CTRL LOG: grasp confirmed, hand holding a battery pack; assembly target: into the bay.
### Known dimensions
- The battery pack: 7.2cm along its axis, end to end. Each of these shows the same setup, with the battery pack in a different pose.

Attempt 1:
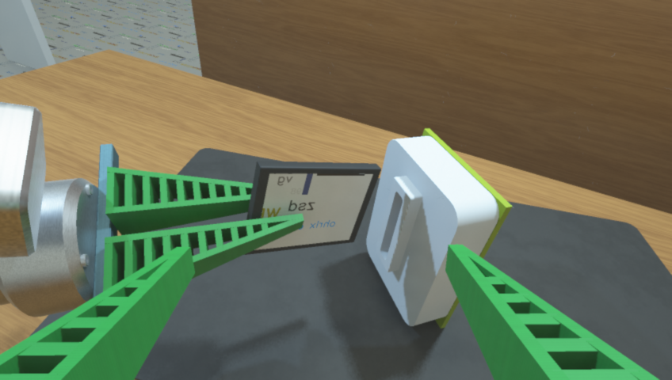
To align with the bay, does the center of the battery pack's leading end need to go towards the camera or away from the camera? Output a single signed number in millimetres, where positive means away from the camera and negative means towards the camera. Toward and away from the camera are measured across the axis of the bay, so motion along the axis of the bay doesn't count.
18.9
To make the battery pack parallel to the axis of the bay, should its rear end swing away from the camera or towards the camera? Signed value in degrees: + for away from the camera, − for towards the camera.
13
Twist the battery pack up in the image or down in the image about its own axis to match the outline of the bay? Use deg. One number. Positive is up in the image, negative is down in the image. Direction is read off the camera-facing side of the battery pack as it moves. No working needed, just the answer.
-4
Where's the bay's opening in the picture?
x=390, y=227
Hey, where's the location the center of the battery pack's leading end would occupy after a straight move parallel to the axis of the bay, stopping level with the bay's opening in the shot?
x=398, y=199
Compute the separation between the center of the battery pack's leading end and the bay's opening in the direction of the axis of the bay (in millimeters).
24.0 mm

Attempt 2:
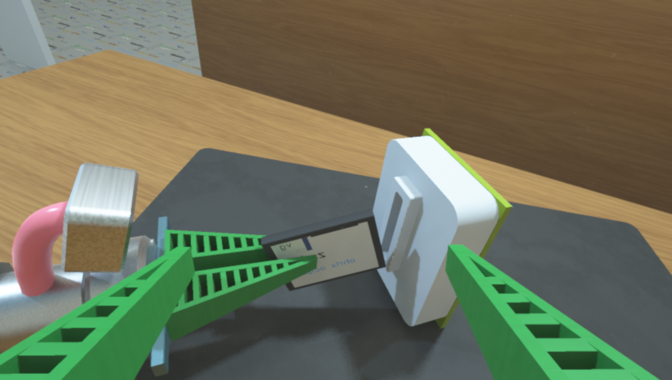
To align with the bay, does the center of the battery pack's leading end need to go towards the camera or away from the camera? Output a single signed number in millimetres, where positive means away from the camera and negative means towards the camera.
4.5
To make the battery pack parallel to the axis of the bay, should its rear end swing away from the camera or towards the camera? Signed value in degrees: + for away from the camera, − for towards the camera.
-22
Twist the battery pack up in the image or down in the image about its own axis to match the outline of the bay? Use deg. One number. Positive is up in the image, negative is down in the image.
0
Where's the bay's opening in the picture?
x=390, y=227
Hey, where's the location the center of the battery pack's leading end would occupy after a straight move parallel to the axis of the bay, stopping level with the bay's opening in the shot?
x=395, y=236
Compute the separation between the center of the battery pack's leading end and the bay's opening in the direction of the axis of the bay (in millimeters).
11.8 mm

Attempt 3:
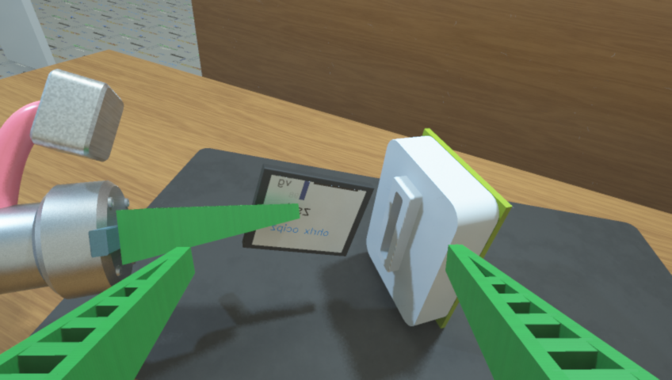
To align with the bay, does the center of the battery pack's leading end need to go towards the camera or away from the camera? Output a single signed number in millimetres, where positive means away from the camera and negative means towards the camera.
-2.6
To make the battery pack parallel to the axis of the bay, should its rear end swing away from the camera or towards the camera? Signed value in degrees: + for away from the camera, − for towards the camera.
8
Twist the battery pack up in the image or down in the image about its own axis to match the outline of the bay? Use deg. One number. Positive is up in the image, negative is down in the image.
-10
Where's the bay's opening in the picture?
x=390, y=227
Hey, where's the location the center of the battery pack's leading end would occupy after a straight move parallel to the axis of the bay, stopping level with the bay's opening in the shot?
x=386, y=216
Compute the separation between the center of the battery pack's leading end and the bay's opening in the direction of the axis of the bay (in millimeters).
21.7 mm

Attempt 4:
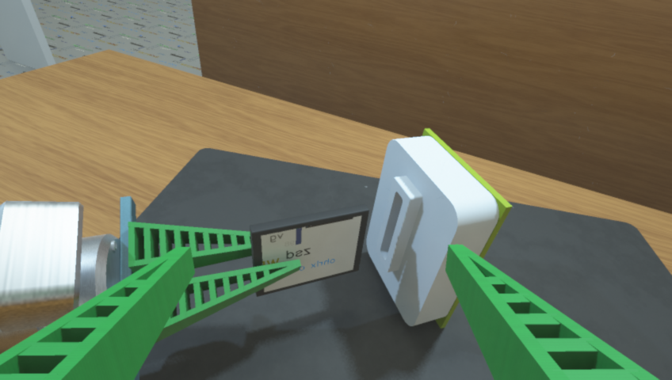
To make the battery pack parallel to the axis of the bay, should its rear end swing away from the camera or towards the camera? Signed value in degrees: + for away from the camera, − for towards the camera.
1
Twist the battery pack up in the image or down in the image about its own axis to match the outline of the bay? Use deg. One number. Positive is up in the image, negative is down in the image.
-3
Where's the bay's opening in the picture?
x=390, y=227
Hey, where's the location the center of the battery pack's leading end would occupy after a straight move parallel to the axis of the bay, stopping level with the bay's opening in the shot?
x=391, y=233
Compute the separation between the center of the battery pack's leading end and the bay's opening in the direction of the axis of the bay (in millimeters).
22.4 mm
